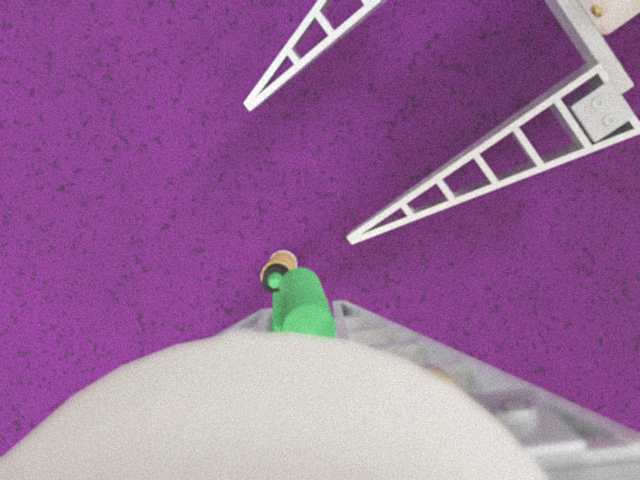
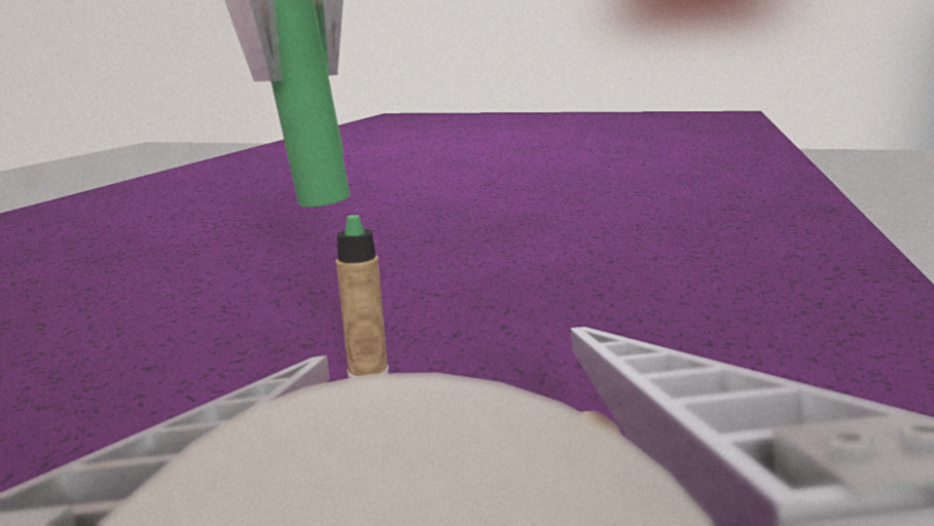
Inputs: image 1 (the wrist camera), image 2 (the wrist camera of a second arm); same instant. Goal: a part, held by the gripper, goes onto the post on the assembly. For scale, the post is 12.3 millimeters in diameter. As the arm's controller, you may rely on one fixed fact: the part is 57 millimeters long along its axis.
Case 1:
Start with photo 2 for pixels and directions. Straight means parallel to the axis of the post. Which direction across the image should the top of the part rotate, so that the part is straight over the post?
Right

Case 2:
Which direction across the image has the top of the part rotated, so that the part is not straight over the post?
Left

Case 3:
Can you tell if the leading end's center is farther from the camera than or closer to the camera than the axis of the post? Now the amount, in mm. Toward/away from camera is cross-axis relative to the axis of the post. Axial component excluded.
6.4 mm closer
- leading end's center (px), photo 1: (300, 287)
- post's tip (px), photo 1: (274, 282)
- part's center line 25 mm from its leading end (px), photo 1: (303, 303)
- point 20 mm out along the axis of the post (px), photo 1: (270, 291)
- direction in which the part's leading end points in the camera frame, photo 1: [-0.08, -0.13, 0.99]
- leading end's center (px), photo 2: (324, 199)
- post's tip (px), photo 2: (353, 216)
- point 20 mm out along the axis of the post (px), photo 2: (346, 153)
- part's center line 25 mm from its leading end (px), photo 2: (306, 115)
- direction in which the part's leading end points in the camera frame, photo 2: [0.13, 0.93, 0.35]
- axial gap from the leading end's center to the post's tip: 7.5 mm
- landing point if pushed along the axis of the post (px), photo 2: (327, 224)
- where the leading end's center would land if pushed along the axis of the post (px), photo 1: (300, 284)
